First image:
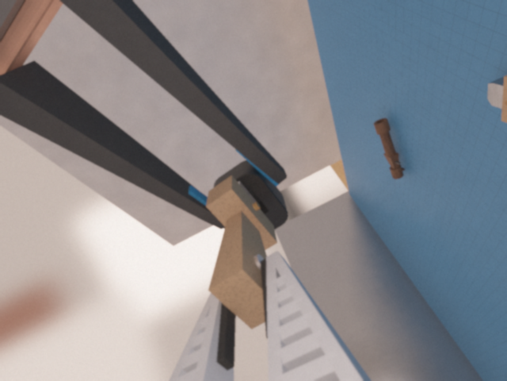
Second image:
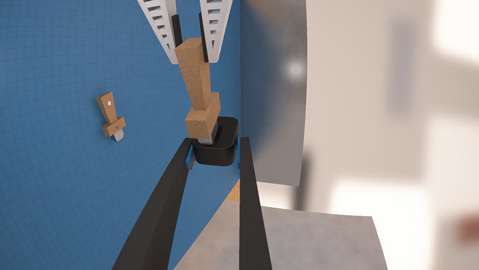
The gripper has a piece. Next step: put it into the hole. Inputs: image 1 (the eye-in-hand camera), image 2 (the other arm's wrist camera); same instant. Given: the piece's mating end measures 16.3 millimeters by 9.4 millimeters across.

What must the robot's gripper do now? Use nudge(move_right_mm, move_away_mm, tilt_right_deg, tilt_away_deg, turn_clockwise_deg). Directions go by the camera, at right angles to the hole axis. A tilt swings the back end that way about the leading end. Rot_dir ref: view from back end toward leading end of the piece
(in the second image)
nudge(2.7, 6.5, 1, 0, 0)

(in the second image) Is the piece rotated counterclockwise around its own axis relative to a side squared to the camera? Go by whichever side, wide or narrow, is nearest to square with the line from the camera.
No
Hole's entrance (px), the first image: [249, 204]
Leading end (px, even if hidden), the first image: [241, 194]
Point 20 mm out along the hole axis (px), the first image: [250, 227]
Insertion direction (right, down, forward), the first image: [-0.04, -0.47, 0.88]
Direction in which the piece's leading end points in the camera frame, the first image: [-0.06, -0.45, 0.89]
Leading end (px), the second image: [209, 139]
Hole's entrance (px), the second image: [212, 133]
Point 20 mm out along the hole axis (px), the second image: [209, 108]
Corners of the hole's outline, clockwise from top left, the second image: [207, 124], [223, 125], [217, 142], [201, 141]
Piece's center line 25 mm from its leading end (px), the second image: [203, 108]
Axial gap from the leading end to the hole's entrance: 0.2 mm
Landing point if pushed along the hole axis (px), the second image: [209, 139]
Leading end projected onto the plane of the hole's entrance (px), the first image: [241, 194]

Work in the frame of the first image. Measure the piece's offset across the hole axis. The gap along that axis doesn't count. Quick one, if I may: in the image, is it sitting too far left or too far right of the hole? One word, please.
left

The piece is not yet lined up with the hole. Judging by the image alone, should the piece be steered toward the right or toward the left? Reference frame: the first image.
Toward the right

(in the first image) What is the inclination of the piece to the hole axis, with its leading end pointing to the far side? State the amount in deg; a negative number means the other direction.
1
